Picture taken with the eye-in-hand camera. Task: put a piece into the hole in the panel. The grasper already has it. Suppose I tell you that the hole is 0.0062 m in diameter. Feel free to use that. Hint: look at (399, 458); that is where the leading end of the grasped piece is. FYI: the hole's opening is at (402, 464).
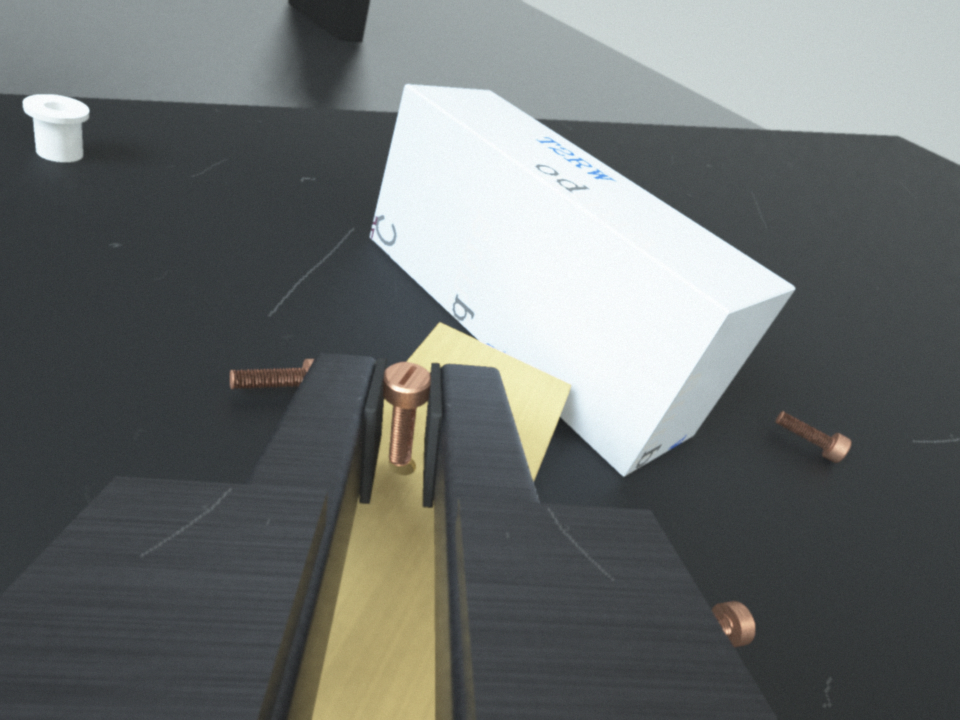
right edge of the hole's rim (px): (415, 468)
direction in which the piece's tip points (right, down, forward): [-0.14, 0.79, 0.60]
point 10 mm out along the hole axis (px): (413, 432)
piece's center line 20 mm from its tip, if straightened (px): (422, 390)
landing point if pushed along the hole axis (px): (397, 464)
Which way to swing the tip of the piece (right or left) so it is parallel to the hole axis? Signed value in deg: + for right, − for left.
-9.0
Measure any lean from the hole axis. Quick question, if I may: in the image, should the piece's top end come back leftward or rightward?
It should come back 9.0° rightward.
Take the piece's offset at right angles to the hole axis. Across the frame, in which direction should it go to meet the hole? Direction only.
right
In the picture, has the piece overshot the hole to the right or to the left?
It has overshot to the left.
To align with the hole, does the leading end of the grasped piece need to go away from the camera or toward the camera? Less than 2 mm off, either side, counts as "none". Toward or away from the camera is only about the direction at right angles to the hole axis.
none
